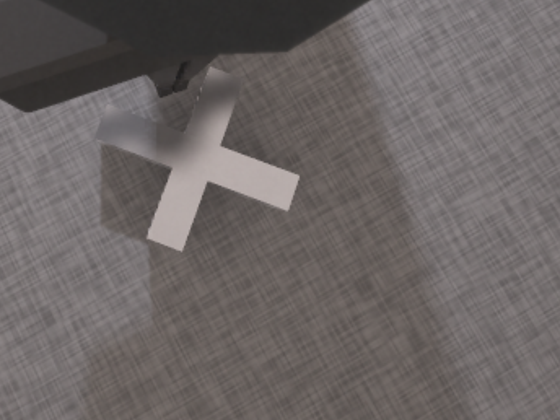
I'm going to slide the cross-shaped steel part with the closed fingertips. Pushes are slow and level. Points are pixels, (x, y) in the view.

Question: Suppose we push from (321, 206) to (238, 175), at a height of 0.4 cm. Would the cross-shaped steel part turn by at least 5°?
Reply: No.

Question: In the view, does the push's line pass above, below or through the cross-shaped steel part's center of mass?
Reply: Through it

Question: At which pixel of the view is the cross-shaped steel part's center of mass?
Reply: (193, 158)

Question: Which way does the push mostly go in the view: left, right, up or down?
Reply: left
